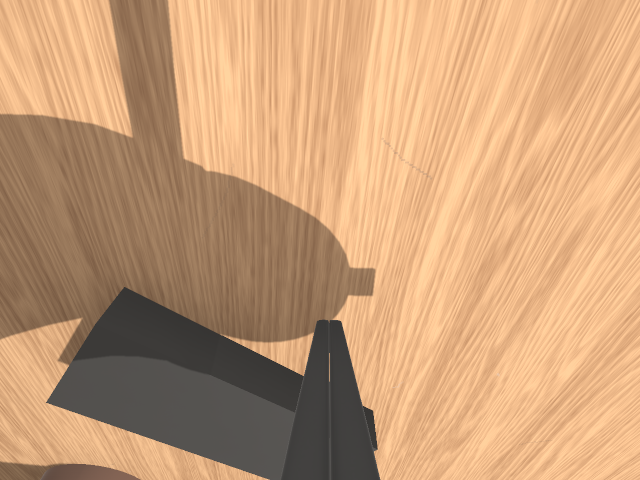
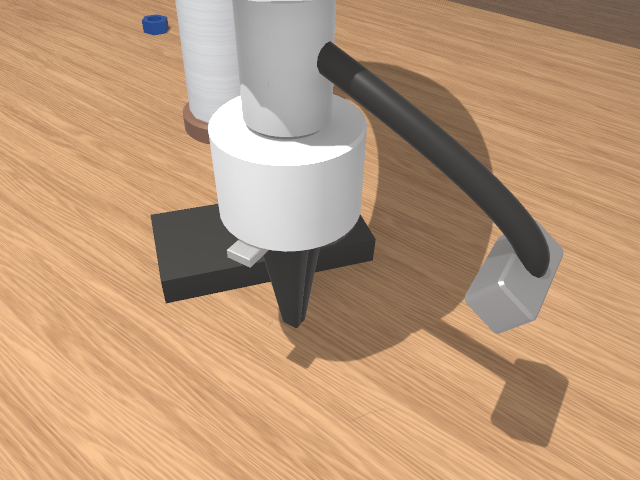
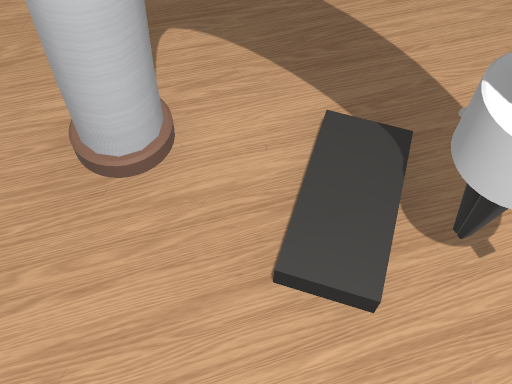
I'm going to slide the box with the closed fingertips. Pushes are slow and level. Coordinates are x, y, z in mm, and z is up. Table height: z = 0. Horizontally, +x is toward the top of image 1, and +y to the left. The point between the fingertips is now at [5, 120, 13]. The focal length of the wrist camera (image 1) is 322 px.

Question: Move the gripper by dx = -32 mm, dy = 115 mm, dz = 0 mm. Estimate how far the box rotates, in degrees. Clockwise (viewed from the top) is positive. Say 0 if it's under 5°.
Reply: -28

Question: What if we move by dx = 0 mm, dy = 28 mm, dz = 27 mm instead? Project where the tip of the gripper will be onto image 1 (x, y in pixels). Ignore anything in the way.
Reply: [255, 381]

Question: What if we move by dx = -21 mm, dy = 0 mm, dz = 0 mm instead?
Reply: [328, 357]

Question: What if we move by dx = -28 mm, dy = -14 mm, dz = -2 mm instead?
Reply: [355, 361]

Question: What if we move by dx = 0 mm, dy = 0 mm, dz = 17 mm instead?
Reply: [329, 359]
